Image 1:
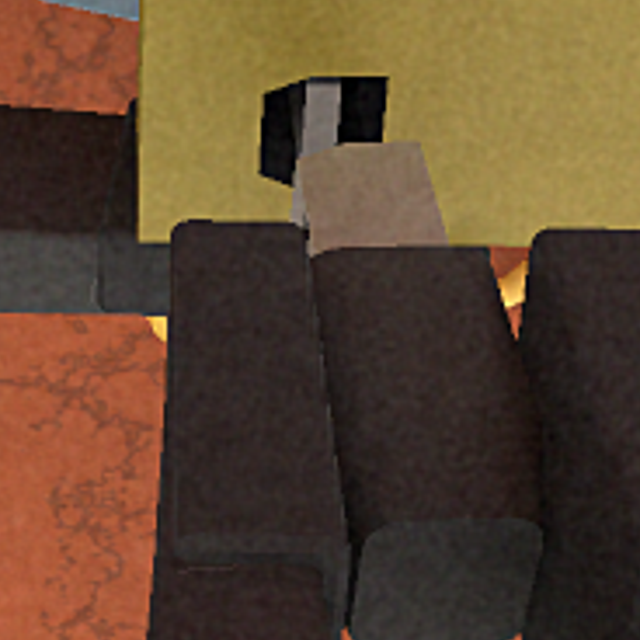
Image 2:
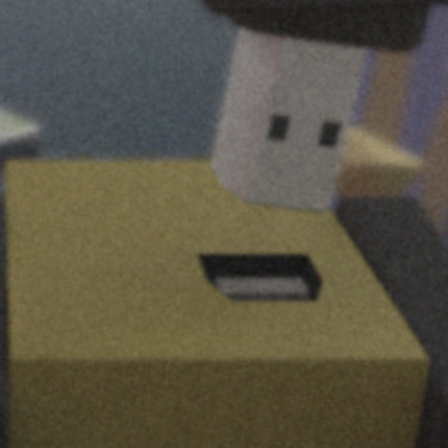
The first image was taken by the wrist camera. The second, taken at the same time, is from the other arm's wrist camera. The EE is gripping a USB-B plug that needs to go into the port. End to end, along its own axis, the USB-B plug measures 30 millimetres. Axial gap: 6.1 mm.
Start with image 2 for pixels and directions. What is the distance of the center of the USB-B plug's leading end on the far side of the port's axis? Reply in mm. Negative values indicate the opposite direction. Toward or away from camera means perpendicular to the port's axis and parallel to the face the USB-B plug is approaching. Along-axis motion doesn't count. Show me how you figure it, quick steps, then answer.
Image 2: tip at (273, 191), port at (262, 276)
Image 1: tip at (351, 192), port at (321, 135)
Let g be the gap along the axis, d the offset away from image 2's camera, and s the offset to the right in image 2
s ≈ 0.1 mm
In image 2 it looks 6.1 mm out along the axis: 0.9 g + 0.44 d = 6.1
In image 1 it looks 1.1 mm across the axis (right is positive): 0.88 d - 0.47 s = 1.1
Solving: g = 6.1 mm, d = 1.3 mm
Answer: 1.3

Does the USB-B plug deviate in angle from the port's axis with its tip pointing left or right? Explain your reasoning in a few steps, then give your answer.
Tip at (273, 191)
10 mm back along its center line: (304, 56)
If it were straight, that would be at (287, 57)
The difference has a component of 17.4 px right
At about 14.93 px/mm, that's 17.4 / 14.93 = 1.2 mm
Its rear end leans asin(1.2 / 10) = 7° that way, so its tip points left
Answer: Left

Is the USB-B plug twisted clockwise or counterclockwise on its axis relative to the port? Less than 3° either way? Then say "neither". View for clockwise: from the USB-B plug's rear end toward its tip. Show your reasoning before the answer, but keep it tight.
Across its tip, its midline runs from (219, 184) to (327, 198)
Matched to the port, that would run from (219, 184) to (327, 198)
So it's rolled about 0°
Answer: neither

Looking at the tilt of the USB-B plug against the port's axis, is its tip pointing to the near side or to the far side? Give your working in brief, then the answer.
If it were straight, the USB-B plug would be seen about 68° from end-on
It's seen about 73° from end-on
Its rear end leans 73 - 68 = 5° to the far side, so its tip points to the near side
Answer: Near side
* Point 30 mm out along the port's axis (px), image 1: (377, 433)
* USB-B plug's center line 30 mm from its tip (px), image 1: (443, 583)
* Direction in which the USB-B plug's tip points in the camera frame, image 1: [-0.06, -0.63, 0.77]
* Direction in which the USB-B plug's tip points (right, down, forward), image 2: [-0.13, 0.93, 0.34]
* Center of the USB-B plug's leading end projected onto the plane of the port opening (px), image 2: (265, 268)
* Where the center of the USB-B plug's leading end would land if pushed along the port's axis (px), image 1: (341, 142)
